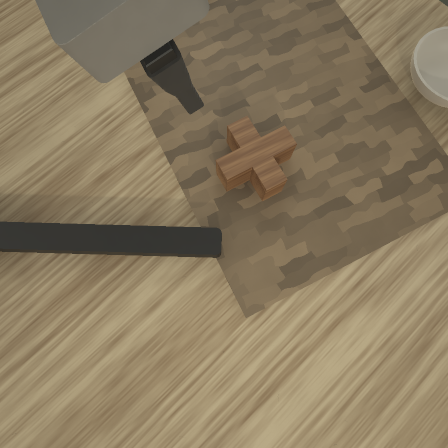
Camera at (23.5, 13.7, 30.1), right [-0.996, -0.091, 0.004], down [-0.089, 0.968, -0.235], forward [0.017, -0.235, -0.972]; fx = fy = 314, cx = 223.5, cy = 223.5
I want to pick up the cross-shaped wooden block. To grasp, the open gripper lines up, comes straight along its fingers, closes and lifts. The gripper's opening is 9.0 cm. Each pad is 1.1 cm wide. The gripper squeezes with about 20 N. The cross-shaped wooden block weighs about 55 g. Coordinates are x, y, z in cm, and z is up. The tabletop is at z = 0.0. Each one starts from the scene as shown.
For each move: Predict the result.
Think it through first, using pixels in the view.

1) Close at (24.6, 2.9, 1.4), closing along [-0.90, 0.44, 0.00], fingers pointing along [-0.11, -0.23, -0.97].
Open fingertips: (182, 162) and (262, 207)
Their height above the table: 1.4 cm
Way in: clear.
The fingers overlap it by 1.7 cm from their tips.
They meet a corner or a slope.
That's too steep for friction to hold.
Answer: It slips out as the fingers close.

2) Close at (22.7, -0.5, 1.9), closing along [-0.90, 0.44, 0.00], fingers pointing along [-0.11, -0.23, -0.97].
Open fingertips: (205, 130) and (284, 174)
Their height above the table: 1.9 cm
Way in: a finger hits the cross-shaped wooden block at (287, 179).
Answer: A finger hits the cross-shaped wooden block on the way in.

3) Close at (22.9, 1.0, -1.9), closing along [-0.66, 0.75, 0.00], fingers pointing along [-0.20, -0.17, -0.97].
Open fingertips: (215, 149) and (264, 213)
Their height above the table: -1.9 cm
Way in: a finger hits the table at (262, 219).
Answer: A finger hits the table on the way in.
